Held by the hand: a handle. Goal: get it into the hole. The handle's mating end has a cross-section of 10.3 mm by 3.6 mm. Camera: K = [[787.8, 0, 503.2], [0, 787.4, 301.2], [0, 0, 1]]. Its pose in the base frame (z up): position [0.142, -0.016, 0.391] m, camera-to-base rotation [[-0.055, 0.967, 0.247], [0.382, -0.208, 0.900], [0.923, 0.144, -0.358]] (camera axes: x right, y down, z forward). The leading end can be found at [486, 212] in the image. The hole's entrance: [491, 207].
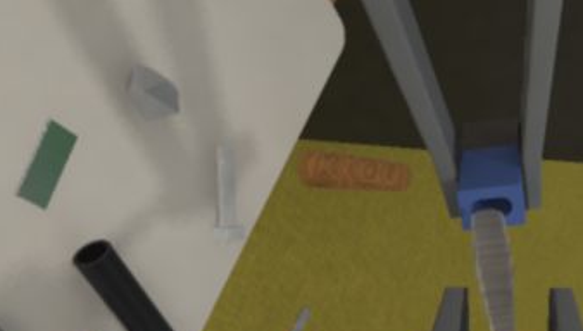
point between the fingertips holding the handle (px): [508, 327]
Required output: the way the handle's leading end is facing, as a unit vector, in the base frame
[-0.28, 0.85, -0.45]
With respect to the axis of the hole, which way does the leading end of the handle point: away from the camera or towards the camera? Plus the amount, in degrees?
away, 1.0 deg
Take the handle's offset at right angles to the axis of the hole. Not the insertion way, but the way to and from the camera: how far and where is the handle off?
4 mm too close to the camera
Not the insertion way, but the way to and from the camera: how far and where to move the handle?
4 mm farther from the camera
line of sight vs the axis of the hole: 25.0 deg
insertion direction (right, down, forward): [0.00, -0.53, 0.85]
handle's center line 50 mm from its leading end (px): [497, 292]
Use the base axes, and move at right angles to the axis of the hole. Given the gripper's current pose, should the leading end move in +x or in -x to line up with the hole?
+x
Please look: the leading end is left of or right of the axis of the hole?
left
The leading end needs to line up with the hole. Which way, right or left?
right
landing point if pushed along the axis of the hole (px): [486, 197]
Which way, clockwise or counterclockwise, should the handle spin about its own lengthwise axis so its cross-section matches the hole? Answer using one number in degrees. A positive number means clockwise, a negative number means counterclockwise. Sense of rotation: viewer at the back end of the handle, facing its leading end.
-1.6
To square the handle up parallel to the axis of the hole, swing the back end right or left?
left
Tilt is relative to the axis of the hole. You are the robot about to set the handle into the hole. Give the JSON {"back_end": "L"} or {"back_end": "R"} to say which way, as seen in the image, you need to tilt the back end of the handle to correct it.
{"back_end": "L"}
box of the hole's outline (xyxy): [470, 197, 512, 218]
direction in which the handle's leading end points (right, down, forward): [-0.08, -0.51, 0.86]
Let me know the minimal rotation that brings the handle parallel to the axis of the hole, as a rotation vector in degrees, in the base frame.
[4, 2, 0]
